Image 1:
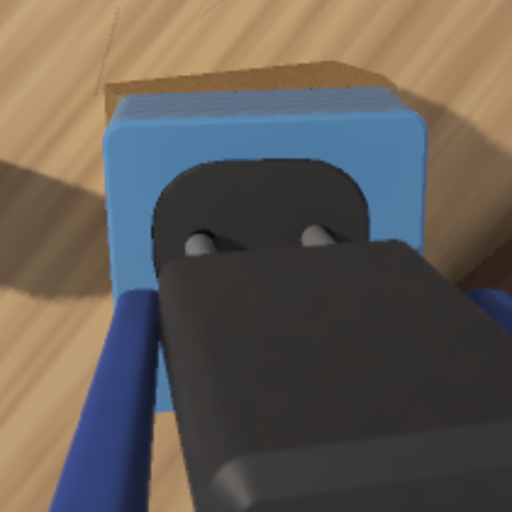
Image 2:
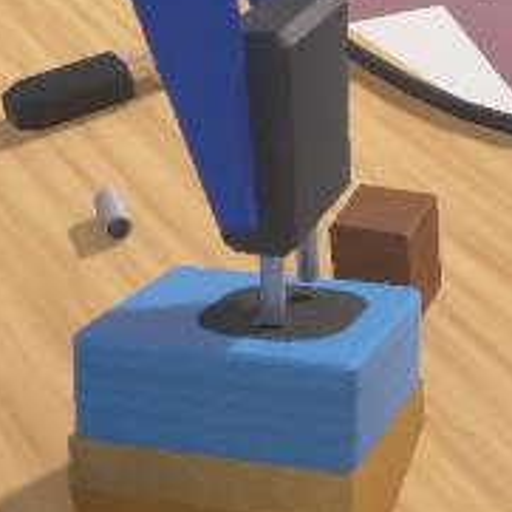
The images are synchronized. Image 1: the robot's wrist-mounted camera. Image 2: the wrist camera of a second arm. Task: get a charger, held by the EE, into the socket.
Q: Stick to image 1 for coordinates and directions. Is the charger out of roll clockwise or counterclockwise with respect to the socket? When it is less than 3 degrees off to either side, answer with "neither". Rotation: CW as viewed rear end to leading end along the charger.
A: neither
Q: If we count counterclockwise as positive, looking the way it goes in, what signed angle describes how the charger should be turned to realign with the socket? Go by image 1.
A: 1.9°
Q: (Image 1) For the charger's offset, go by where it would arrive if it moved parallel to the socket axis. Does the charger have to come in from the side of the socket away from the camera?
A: No
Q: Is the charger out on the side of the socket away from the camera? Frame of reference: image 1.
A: No
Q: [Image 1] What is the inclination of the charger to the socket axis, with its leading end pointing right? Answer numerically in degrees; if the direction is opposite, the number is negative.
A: -10.0
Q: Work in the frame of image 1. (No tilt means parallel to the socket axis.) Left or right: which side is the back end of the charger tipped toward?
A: Right
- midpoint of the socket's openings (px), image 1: [261, 242]
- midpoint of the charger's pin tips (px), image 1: [256, 241]
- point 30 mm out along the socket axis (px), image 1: [281, 350]
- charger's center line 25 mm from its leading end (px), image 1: [306, 322]
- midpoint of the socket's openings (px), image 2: [283, 311]
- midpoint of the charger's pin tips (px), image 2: [291, 299]
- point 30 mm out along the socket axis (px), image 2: [284, 154]
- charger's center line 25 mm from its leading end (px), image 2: [287, 176]
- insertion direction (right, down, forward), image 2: [0.00, 0.97, 0.25]
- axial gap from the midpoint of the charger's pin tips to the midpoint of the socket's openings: 2.1 mm
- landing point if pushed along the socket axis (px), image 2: [291, 310]
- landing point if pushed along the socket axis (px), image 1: [255, 235]
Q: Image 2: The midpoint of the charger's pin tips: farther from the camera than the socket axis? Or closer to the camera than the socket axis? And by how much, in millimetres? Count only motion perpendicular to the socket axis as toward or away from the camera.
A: 0.4 mm farther
